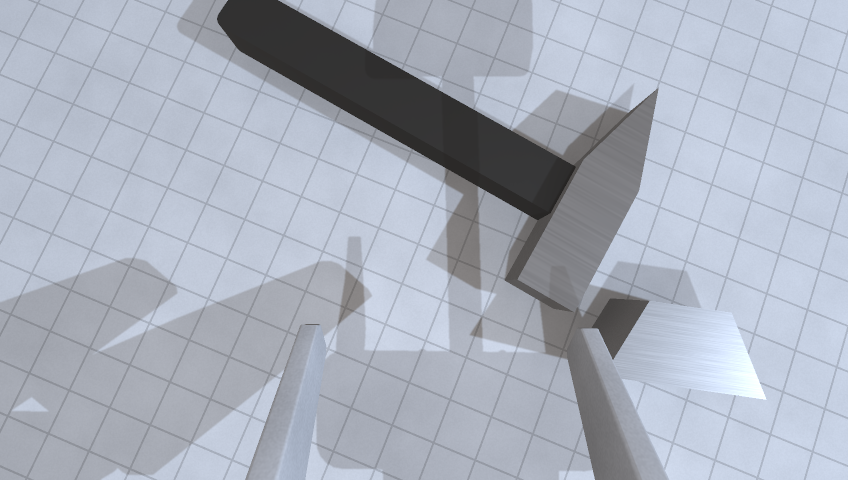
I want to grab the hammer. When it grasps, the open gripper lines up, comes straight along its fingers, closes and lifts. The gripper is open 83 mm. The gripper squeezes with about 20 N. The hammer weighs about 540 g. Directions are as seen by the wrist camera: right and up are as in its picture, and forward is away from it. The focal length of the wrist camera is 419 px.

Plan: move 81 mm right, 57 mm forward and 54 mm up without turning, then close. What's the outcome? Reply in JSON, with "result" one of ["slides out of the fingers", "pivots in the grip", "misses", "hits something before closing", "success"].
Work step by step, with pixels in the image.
Open fingertips: (525, 193) and (701, 196)
Their height above the table: 12 mm
Way in: a finger hits the hammer at (529, 256).
Answer: {"result": "hits something before closing"}
